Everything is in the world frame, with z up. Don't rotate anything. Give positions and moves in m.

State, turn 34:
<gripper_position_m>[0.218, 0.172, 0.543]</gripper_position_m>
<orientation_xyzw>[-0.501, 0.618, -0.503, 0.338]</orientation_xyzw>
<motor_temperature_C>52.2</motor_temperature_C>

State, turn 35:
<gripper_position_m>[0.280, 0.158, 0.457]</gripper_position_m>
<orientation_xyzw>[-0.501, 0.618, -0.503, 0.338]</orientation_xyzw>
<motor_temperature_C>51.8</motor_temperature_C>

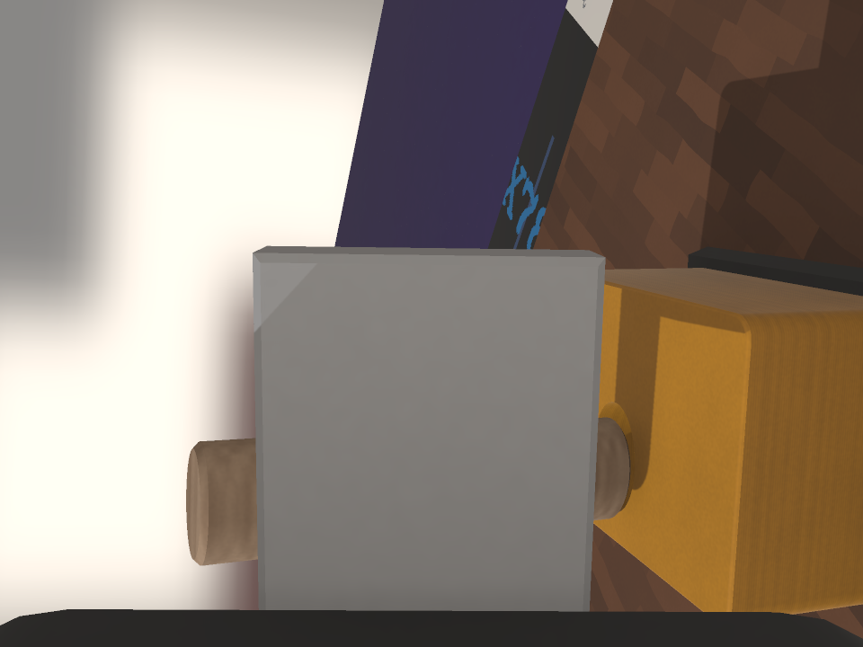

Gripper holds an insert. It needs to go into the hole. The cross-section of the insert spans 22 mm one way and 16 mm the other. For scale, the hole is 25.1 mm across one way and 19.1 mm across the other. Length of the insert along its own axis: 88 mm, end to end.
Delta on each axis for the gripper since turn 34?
[0.062, -0.014, -0.086]
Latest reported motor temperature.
51.8 C
